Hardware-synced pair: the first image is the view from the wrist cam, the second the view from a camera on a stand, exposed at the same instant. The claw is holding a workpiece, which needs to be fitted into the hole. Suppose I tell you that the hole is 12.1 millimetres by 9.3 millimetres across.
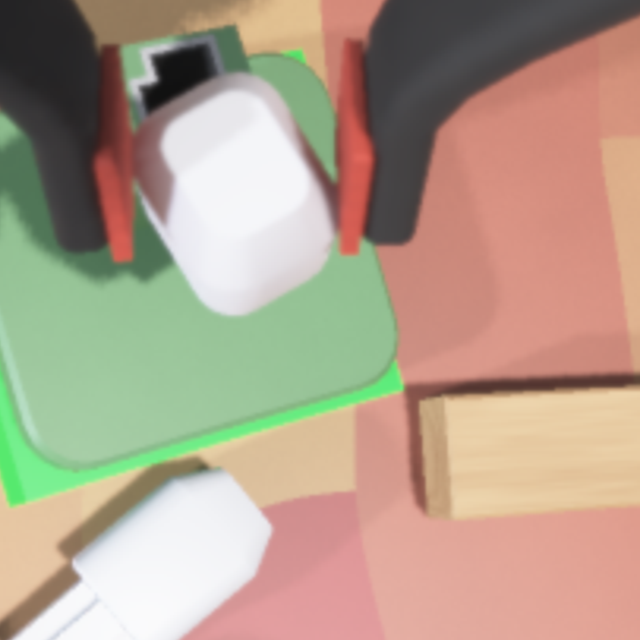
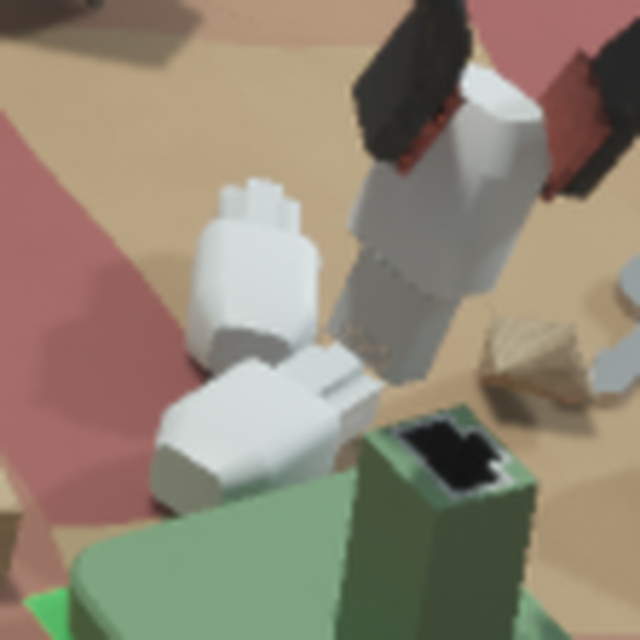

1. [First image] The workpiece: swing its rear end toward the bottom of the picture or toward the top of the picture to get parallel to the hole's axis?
up
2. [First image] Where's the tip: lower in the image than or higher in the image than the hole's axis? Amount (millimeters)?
lower, 17.1 mm
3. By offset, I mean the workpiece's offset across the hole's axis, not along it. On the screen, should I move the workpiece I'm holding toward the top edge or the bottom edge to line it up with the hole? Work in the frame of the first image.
top
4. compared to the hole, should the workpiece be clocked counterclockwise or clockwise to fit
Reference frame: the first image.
clockwise
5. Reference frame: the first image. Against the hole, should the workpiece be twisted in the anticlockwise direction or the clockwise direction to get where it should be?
clockwise
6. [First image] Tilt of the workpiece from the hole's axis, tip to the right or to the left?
right
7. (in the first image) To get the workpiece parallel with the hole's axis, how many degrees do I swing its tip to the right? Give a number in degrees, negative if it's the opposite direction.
-16
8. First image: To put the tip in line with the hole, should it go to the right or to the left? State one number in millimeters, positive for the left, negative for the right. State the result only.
4.4
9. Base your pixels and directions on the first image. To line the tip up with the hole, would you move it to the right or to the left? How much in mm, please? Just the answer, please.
left, 4.4 mm
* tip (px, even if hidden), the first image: [236, 245]
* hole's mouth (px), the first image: [194, 97]
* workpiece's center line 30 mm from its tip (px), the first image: [235, 187]
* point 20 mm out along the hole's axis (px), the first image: [245, 37]
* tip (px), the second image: [373, 356]
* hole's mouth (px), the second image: [450, 456]
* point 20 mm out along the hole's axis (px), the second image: [471, 322]
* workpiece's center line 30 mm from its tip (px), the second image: [465, 155]
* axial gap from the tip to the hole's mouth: 1.7 mm
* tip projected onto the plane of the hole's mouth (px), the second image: [372, 367]
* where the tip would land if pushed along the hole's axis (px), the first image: [232, 248]
